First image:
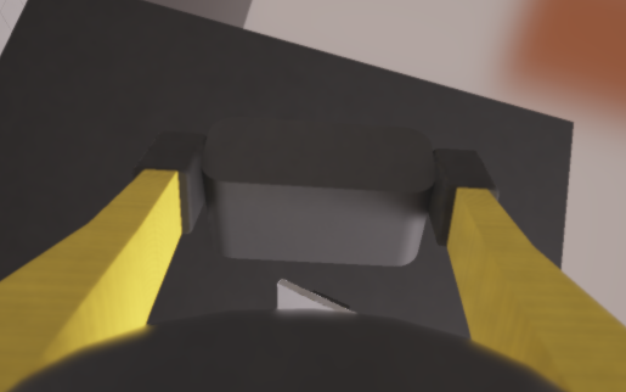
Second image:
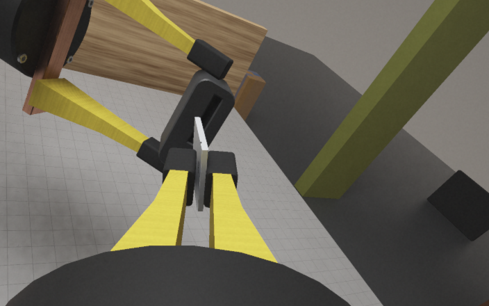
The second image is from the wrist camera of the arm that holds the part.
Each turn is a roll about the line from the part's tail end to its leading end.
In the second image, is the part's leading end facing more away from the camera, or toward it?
Away
